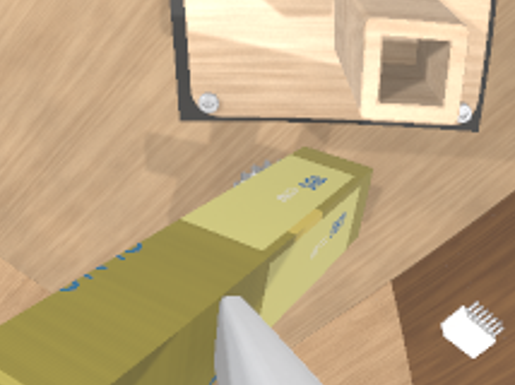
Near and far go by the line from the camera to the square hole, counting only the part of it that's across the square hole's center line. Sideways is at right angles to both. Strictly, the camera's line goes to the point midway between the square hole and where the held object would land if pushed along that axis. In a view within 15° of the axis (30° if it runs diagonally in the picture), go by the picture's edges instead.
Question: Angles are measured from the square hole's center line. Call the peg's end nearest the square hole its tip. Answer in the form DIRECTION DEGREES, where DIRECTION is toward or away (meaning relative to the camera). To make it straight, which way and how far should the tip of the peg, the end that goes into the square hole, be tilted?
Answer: toward 23
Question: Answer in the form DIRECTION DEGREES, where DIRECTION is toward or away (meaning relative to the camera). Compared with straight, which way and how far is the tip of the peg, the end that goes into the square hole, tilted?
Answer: away 23
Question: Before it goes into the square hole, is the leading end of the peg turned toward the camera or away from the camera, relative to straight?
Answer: away
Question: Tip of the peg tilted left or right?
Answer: Right
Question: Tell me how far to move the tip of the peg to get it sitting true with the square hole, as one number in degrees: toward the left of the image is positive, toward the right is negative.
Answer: 20°
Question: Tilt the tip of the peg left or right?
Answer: Left
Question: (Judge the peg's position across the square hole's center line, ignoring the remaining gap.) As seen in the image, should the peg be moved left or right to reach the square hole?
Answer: Right
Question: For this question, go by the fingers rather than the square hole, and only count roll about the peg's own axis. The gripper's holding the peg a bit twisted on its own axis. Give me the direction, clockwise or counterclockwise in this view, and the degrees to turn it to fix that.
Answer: Counterclockwise, 6°
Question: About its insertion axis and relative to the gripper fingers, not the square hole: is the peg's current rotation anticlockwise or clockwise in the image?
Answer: clockwise
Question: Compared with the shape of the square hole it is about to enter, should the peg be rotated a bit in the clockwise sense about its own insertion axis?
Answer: No
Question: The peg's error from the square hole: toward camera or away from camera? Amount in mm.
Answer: Away from camera, 1.9 mm.
